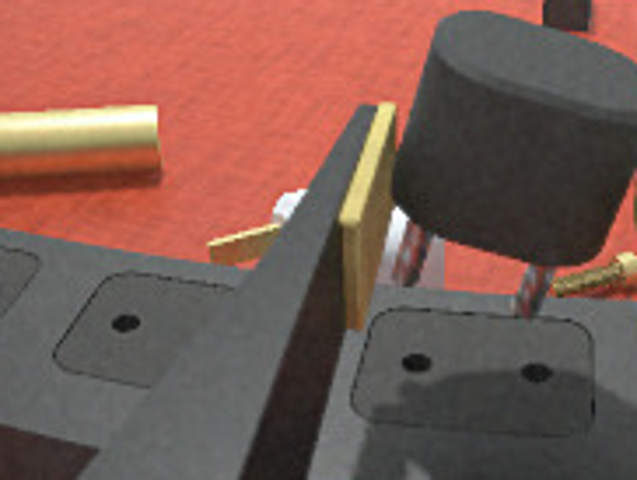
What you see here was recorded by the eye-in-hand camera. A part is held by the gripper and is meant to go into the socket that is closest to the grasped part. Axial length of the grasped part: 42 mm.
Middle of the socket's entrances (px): x=476, y=368
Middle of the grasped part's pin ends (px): x=463, y=297
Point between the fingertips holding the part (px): x=517, y=160
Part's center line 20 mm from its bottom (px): x=502, y=192
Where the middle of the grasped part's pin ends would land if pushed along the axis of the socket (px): x=462, y=366
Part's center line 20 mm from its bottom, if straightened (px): x=466, y=185
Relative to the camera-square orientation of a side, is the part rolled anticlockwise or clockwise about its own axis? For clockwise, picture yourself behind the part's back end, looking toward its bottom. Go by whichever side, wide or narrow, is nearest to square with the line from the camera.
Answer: Anticlockwise
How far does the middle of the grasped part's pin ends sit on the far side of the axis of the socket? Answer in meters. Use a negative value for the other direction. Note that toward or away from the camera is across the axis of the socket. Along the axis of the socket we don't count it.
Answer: +0.001
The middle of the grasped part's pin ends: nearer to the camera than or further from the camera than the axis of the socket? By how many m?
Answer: 0.001 m further
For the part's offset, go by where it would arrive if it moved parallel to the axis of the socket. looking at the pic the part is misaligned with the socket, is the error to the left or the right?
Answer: to the left
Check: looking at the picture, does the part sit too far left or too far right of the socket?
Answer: Too far left
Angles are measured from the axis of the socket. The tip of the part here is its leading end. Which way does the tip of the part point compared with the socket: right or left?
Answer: Left
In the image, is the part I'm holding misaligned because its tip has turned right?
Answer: No
